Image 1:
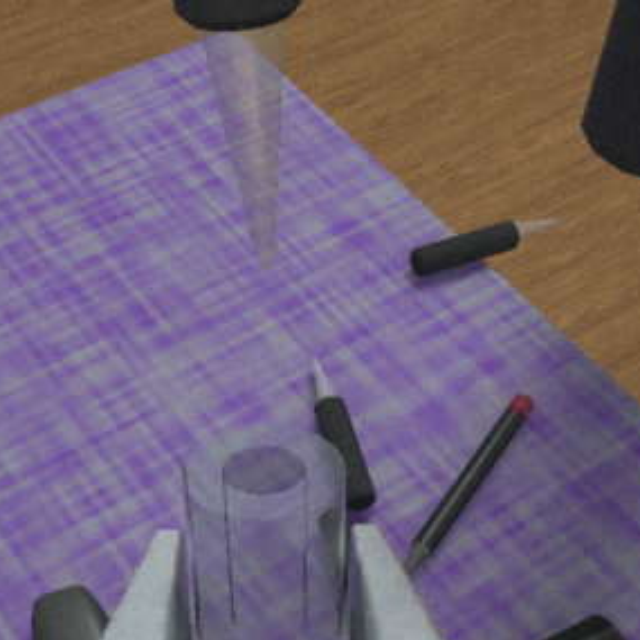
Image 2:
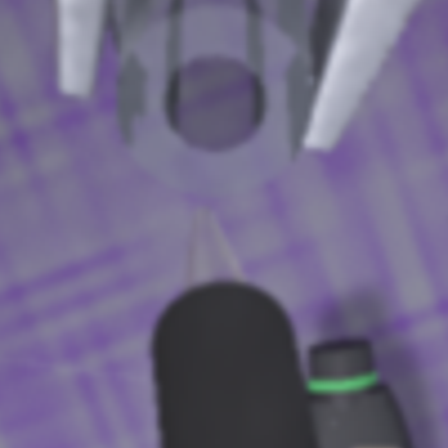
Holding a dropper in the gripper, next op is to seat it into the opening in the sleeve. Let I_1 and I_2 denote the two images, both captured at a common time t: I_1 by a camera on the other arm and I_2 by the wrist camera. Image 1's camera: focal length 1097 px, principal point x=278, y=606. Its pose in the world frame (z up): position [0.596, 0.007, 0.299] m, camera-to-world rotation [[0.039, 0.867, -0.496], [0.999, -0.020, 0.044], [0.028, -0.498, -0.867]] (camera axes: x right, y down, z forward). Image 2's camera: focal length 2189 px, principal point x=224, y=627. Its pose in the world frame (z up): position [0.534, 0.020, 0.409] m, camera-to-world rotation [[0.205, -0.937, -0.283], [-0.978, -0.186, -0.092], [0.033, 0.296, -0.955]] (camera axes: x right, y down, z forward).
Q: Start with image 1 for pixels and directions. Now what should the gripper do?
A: Tilt the dropper's rear end 4° right, pivoting on its leading end. Shift the dropper 1 mm left. Then guide it straight in.
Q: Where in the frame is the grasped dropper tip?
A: x=266, y=265
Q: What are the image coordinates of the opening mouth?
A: x=263, y=469
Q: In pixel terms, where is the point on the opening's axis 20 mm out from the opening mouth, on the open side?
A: x=257, y=305
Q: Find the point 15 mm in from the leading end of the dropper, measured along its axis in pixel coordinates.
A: x=250, y=106
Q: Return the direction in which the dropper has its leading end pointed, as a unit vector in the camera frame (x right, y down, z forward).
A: [0.09, 0.73, 0.68]
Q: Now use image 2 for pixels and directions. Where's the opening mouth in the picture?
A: x=215, y=104
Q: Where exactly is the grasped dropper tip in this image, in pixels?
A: x=203, y=214
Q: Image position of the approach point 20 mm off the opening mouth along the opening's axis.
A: x=215, y=193
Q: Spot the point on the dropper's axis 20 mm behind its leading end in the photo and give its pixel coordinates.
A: x=220, y=324
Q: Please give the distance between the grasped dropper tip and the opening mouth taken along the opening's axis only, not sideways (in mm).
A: 24
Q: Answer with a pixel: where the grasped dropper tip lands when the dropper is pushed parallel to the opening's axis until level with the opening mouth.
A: x=204, y=103
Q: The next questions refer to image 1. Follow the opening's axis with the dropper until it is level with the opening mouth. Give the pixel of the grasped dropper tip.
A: x=272, y=468
